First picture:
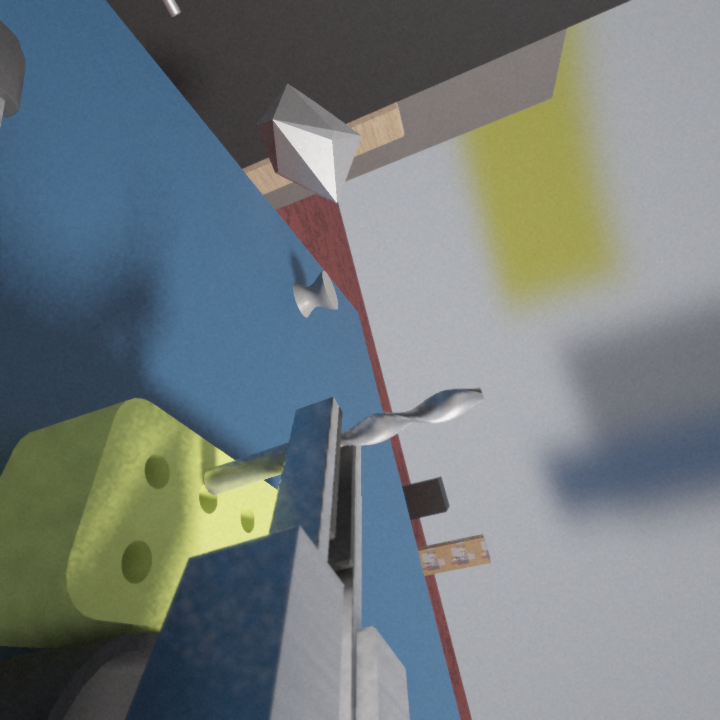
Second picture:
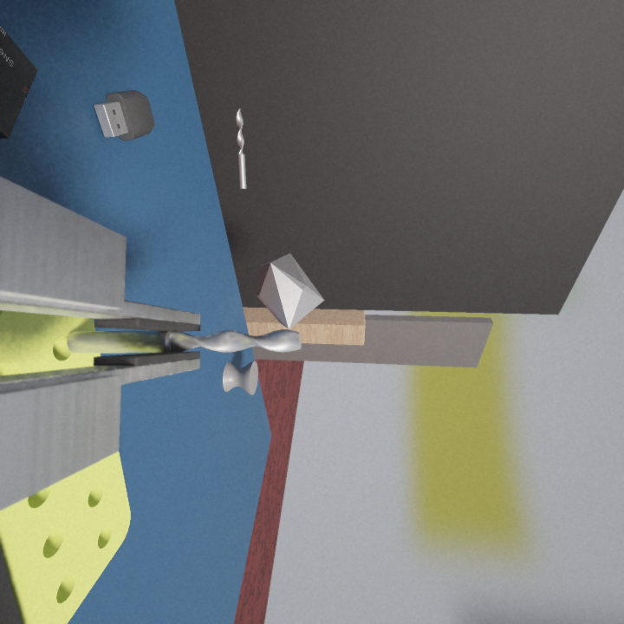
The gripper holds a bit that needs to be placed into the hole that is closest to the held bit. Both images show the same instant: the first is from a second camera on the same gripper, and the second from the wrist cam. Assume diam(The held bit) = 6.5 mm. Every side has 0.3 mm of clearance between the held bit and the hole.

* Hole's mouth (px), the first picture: (208,498)
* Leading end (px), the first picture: (210,482)
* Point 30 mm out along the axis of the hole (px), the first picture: (322,468)
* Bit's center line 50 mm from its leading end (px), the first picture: (401,419)
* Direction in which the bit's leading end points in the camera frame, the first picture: [-0.92, 0.34, 0.19]
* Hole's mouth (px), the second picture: (63,348)
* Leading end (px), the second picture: (73,342)
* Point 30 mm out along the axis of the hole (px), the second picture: (161,352)
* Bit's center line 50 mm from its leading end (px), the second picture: (237,341)
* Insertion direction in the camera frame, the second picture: [-0.99, -0.02, 0.11]
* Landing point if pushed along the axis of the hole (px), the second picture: (72,342)
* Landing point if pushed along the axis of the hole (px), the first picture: (209,482)
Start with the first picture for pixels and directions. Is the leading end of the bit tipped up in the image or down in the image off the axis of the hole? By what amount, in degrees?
Down, 3 degrees
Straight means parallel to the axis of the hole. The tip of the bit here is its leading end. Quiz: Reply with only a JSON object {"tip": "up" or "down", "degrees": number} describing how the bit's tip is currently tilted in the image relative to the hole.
{"tip": "down", "degrees": 3}
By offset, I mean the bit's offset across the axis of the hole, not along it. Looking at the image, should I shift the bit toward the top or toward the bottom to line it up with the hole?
Shift it toward the bottom of the image.
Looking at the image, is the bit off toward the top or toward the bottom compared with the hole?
It's off toward the top of the image.
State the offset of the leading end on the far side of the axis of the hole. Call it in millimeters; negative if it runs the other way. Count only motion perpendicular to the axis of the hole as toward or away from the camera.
1
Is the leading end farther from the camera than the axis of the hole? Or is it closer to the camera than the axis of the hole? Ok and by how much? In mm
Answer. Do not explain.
Farther, 1 mm
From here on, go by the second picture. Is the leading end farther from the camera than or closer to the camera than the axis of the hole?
Farther
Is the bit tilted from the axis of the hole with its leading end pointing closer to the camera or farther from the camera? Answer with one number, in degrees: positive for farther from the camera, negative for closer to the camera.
-1
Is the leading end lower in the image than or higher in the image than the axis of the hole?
Higher
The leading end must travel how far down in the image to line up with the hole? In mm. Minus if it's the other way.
2
